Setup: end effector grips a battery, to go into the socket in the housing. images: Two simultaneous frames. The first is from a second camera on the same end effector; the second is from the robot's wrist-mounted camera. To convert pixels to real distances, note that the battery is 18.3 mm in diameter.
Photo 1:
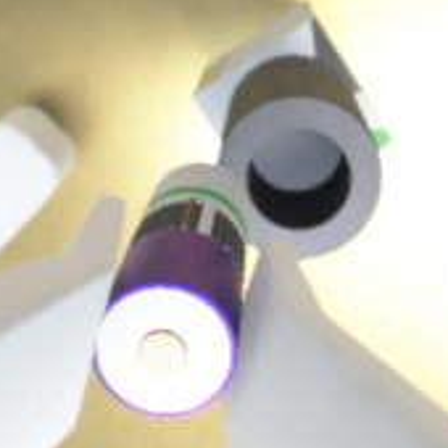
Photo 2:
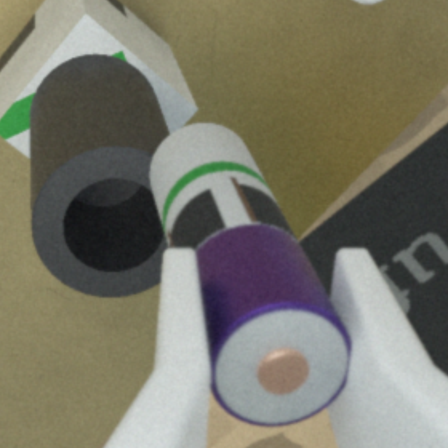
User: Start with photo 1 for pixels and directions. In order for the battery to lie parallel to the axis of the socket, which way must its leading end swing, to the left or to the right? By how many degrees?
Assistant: left, 0.3°

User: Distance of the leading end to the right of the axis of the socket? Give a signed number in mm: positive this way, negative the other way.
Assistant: -18

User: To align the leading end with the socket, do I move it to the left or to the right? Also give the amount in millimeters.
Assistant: right, 18 mm

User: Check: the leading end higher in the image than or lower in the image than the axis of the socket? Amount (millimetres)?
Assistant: lower, 6 mm

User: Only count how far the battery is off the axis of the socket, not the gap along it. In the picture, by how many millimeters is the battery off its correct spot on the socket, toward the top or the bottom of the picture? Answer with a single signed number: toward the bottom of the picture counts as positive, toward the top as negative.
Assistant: +6 mm
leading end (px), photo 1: (200, 210)
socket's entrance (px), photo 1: (299, 179)
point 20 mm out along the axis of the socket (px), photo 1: (301, 209)
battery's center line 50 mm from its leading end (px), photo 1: (174, 308)
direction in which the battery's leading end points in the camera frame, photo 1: [0.10, -0.22, 0.97]
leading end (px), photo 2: (200, 171)
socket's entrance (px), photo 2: (114, 226)
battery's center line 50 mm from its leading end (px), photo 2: (257, 309)
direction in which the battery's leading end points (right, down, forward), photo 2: [-0.08, -0.53, 0.85]
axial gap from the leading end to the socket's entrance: 0 mm
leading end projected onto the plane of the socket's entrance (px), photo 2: (200, 171)
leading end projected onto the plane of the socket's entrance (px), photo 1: (200, 209)
